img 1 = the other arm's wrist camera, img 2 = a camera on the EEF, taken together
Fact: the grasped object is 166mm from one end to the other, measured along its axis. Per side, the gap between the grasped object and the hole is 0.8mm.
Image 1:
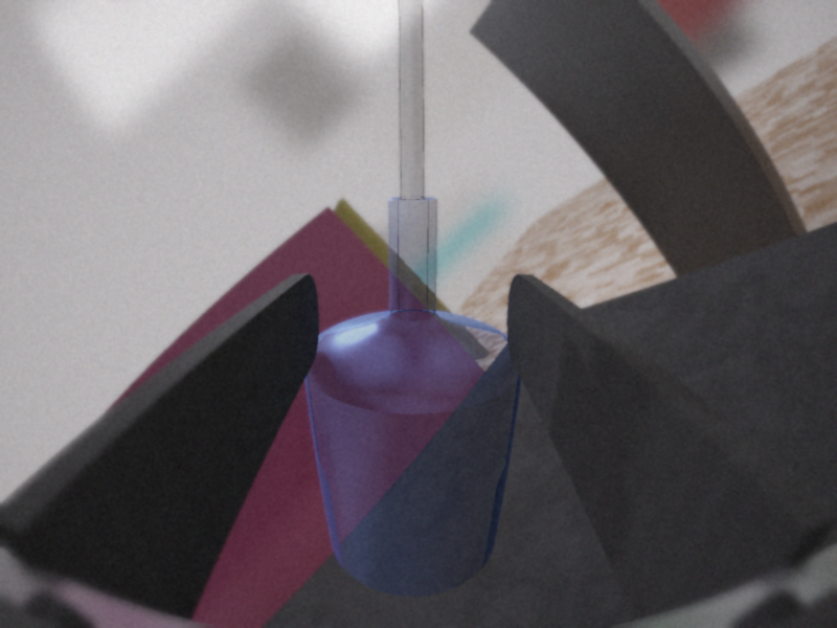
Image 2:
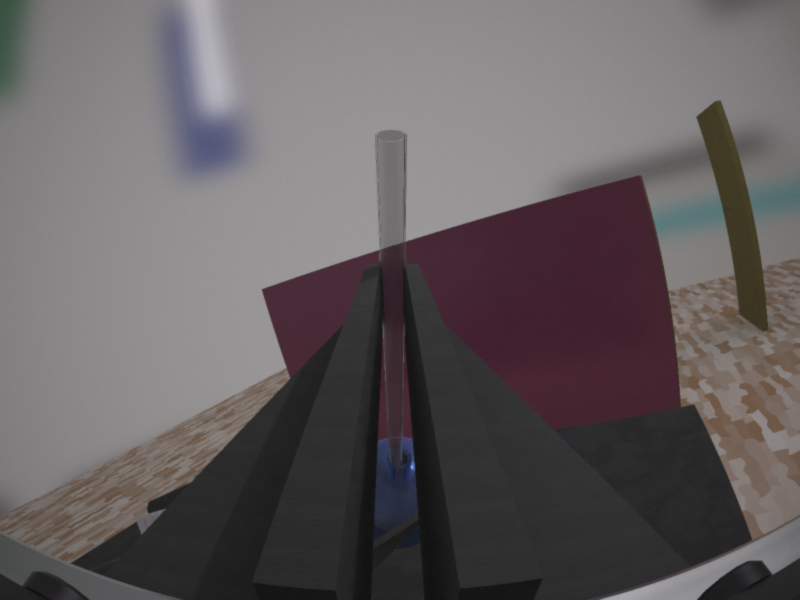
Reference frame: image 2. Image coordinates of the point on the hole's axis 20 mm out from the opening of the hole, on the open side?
[400, 443]
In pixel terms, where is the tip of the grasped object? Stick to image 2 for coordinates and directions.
[395, 460]
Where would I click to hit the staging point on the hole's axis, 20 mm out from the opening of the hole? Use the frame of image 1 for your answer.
[412, 120]
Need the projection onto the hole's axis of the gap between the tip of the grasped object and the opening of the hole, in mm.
0.2 mm
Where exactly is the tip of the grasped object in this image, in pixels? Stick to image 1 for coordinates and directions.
[412, 198]
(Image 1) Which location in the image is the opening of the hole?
[412, 198]
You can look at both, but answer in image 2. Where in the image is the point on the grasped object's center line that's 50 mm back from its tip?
[394, 417]
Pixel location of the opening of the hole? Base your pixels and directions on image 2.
[399, 458]
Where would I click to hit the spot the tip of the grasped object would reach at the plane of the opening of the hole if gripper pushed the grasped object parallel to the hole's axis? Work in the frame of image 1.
[412, 198]
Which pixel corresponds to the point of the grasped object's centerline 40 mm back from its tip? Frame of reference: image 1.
[410, 41]
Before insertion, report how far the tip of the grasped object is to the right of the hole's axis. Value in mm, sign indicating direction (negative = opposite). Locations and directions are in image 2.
-2.2
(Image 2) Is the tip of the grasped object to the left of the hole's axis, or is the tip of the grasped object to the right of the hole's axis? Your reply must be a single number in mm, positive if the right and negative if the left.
-2.2
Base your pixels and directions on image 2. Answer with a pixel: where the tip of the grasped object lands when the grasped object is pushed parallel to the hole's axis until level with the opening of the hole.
[395, 460]
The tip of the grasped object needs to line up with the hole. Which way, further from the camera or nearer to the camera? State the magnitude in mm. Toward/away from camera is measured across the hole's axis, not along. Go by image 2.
further, 1.4 mm
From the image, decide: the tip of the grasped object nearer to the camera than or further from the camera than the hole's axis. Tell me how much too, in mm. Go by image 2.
nearer, 1.4 mm
